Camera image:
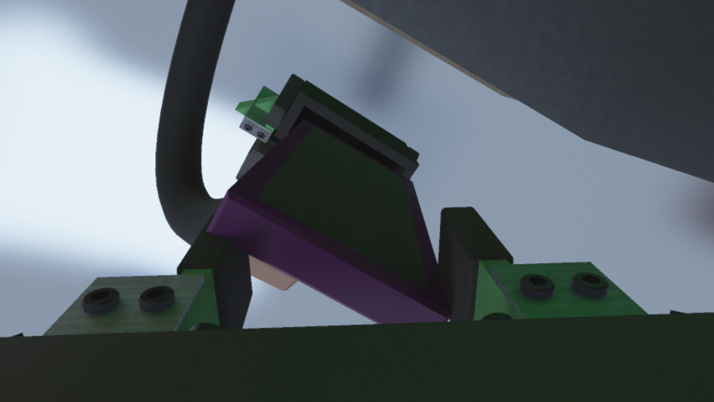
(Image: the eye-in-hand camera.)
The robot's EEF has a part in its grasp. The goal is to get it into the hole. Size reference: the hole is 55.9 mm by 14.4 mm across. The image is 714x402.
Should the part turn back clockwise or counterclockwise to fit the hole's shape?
clockwise
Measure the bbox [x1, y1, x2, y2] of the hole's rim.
[288, 105, 405, 192]
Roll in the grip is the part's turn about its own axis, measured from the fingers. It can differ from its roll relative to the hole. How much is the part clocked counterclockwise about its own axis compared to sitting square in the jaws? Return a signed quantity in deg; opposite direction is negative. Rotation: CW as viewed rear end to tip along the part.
-31
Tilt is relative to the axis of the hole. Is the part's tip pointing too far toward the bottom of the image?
Yes
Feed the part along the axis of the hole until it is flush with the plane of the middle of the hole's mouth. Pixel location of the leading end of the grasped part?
(351, 146)
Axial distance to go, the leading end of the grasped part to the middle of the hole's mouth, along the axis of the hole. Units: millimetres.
Unclear from nearly end-on: about 9 to 31 mm. A look from the side would help.
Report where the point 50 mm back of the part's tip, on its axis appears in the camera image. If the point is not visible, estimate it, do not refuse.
(346, 195)
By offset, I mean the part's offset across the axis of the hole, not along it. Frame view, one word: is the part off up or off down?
up
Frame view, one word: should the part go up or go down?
down
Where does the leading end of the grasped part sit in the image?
(353, 160)
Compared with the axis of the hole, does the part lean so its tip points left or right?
right
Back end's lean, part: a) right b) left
b
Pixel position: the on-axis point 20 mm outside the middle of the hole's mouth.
(349, 162)
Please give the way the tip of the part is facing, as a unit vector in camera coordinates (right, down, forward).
[0.05, -0.29, 0.95]
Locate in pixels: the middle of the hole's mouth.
(348, 150)
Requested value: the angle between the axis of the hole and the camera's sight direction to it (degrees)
15°
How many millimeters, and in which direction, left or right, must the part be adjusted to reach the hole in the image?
1.4 mm, left
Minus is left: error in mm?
1.4 mm
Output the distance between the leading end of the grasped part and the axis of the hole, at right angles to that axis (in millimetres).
2.6 mm
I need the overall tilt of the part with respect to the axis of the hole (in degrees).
6°
